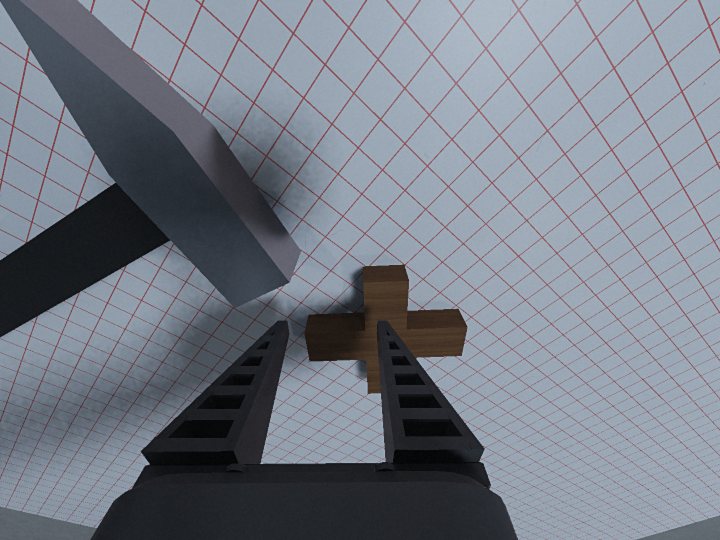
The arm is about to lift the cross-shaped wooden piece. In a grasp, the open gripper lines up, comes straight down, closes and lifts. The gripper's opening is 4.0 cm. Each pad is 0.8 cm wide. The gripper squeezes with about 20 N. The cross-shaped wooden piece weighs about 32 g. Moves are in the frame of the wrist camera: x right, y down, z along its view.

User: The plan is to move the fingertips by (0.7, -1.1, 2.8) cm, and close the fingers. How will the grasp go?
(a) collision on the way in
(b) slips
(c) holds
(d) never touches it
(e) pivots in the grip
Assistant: a

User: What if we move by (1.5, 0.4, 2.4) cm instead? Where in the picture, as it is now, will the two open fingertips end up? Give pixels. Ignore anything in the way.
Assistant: (328, 325) and (402, 325)

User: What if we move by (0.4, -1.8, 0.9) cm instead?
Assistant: (301, 285) and (384, 285)

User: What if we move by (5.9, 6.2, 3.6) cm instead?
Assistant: (405, 421) and (474, 421)

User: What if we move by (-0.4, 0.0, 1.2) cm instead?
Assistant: (285, 322) and (367, 322)

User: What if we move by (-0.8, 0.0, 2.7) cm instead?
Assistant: (286, 317) and (359, 317)

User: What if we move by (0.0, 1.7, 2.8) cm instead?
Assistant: (301, 347) and (374, 347)
